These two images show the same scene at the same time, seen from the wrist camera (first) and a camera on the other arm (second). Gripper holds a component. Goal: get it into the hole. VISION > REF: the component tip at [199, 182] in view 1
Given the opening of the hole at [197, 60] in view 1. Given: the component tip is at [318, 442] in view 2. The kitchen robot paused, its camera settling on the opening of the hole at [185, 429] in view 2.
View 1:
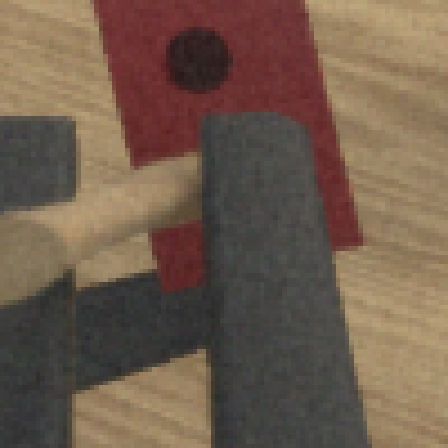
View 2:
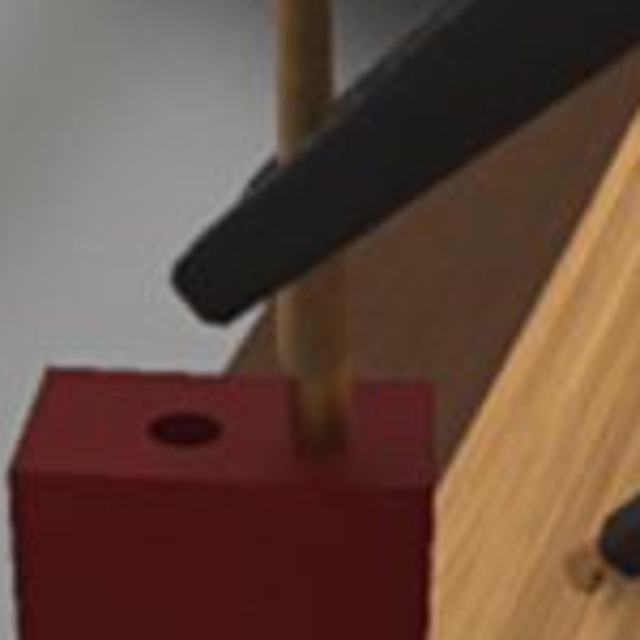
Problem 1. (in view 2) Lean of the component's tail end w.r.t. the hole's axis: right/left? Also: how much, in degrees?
Left, 3°
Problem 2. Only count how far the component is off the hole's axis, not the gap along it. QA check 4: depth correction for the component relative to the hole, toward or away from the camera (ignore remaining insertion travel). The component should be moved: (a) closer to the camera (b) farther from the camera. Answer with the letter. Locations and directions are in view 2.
b
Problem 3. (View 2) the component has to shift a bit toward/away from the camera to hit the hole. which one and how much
away, 3 mm
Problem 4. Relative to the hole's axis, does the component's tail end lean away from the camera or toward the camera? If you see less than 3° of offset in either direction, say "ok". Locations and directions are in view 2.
Toward
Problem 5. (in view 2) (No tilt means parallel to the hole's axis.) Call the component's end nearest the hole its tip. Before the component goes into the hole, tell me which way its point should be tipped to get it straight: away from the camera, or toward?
Toward
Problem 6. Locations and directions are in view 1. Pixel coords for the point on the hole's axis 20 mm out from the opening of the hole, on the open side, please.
[186, 69]
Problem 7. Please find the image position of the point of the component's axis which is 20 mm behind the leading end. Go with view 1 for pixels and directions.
[128, 209]
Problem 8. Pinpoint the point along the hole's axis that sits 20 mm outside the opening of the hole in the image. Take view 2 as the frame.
[182, 138]
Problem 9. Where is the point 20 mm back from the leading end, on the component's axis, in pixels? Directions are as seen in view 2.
[308, 172]
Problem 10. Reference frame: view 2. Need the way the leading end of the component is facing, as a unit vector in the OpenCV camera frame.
[0.03, 0.92, 0.40]
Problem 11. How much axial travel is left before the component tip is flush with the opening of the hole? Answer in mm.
1 mm
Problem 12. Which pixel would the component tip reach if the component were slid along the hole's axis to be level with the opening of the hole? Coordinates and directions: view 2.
[318, 449]
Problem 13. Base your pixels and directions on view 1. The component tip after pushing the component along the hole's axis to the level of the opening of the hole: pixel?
[199, 181]
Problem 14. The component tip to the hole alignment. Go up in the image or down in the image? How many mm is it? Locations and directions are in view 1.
Up, 9 mm
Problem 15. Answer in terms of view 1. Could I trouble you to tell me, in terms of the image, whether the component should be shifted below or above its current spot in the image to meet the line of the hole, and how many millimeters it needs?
Above, 9 mm
